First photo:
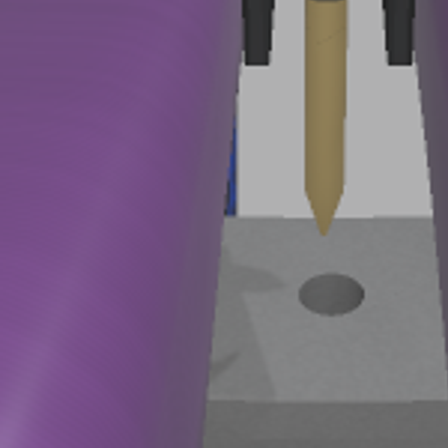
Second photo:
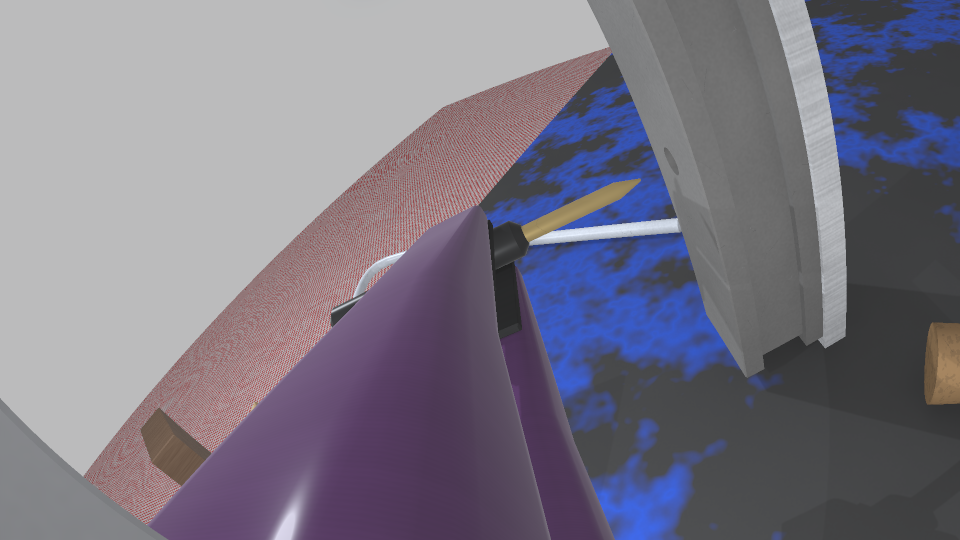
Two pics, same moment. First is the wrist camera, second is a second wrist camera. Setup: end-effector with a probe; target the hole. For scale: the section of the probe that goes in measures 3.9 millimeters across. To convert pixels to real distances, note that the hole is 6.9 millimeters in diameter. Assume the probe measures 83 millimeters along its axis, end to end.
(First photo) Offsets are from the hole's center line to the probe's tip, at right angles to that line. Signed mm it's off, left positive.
0.8 mm

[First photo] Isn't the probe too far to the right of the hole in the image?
No

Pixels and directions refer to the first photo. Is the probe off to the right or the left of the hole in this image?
The left
